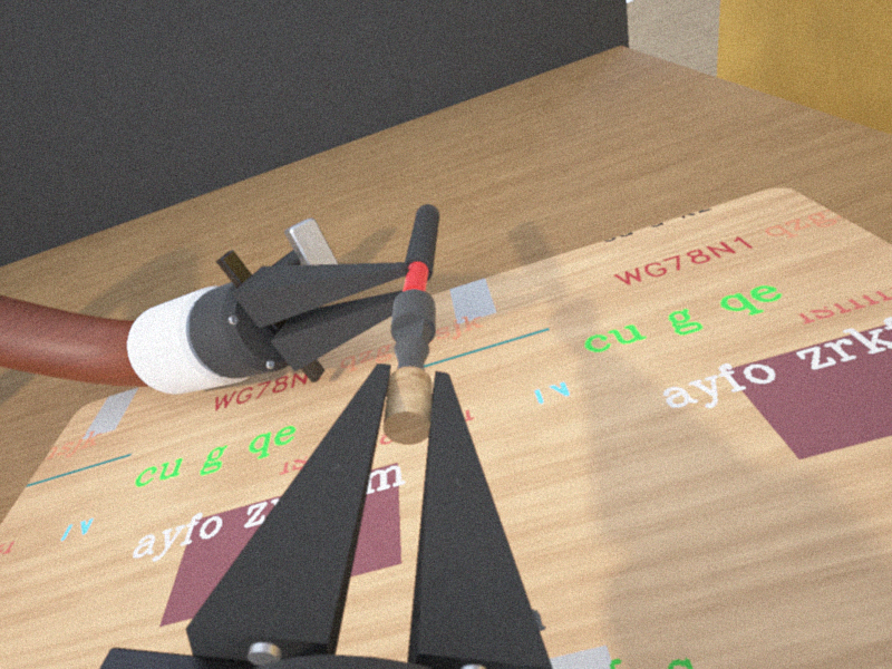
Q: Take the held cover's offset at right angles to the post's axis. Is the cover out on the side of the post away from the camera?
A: No

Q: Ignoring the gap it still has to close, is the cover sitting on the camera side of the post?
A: Yes

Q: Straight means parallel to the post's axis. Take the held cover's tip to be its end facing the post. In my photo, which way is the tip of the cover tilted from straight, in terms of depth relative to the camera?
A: Toward the camera

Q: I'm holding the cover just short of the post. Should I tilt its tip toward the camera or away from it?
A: Away from the camera.

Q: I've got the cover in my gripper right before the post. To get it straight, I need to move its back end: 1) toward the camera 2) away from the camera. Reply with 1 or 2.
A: 1

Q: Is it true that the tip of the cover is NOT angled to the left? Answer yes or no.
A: no

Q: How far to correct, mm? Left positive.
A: 1.4 mm
